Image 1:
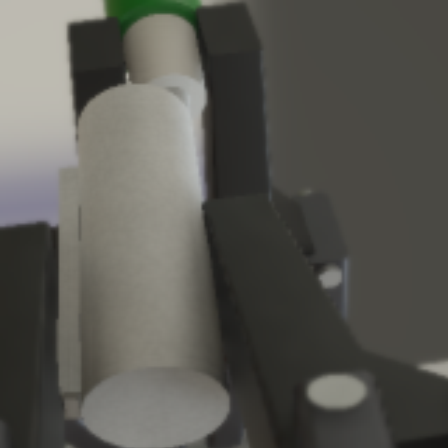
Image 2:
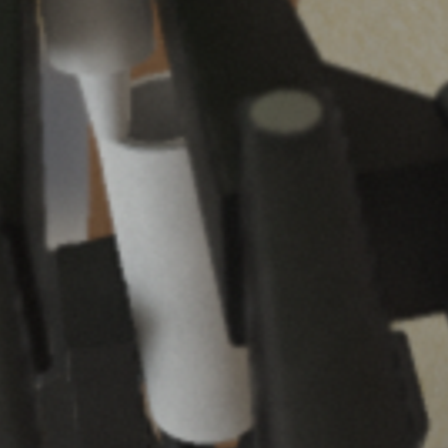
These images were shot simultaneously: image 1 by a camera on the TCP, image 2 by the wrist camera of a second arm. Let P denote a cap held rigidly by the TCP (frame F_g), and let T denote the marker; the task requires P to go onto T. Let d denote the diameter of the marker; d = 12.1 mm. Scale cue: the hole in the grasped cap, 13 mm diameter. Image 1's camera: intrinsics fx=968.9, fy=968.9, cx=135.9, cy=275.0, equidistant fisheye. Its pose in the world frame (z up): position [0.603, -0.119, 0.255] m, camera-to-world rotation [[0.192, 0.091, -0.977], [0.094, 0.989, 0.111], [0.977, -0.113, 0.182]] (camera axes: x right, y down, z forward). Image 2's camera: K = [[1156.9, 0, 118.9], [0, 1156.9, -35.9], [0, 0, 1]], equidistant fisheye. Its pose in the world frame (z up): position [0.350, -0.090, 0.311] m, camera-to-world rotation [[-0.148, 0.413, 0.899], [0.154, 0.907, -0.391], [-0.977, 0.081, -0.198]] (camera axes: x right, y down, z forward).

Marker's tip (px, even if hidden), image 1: (179, 145)
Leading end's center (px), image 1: (134, 127)
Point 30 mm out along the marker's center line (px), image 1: (210, 314)
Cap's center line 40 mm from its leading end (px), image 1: (151, 357)
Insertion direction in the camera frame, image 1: [-0.10, -0.79, 0.60]
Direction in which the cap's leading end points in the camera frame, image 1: [-0.05, -0.75, 0.67]
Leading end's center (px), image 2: (165, 108)
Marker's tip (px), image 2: (112, 132)
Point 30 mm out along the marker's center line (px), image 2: (140, 350)
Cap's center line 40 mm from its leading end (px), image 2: (204, 362)
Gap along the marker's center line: 0.09 cm
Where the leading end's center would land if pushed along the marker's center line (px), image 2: (164, 101)
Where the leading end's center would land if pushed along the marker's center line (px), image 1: (134, 123)

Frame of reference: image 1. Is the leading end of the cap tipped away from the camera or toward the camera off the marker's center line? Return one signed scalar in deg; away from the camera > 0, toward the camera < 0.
5

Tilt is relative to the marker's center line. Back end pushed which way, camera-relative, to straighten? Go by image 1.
Away from the camera.

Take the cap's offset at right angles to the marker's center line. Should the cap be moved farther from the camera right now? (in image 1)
Yes

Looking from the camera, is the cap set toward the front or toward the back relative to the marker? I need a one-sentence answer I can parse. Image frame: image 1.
It is set toward the front.

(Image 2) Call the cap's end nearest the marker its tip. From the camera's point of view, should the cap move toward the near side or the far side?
Toward the near side.

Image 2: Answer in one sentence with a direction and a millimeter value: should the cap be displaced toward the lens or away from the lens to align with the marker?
It should be displaced 5.7 mm toward the lens.
